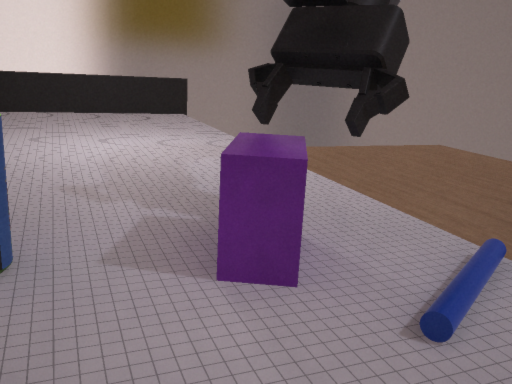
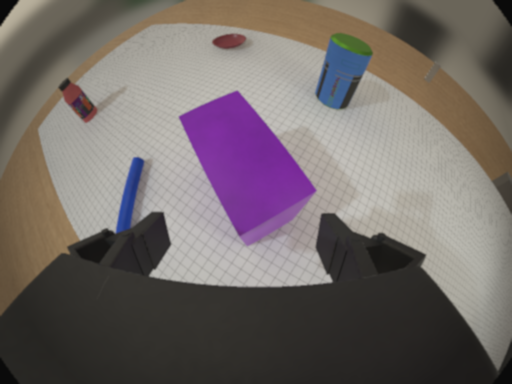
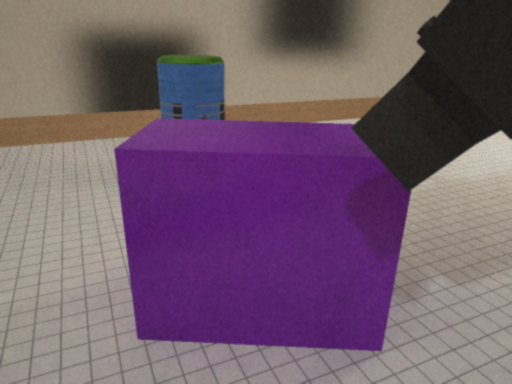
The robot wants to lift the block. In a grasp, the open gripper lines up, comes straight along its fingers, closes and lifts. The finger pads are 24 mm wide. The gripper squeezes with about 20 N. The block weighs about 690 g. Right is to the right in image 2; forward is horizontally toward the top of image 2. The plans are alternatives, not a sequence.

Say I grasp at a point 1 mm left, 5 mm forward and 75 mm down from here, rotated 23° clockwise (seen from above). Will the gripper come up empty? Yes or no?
Yes

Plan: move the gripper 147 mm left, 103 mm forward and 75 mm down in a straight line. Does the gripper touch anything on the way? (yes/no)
yes
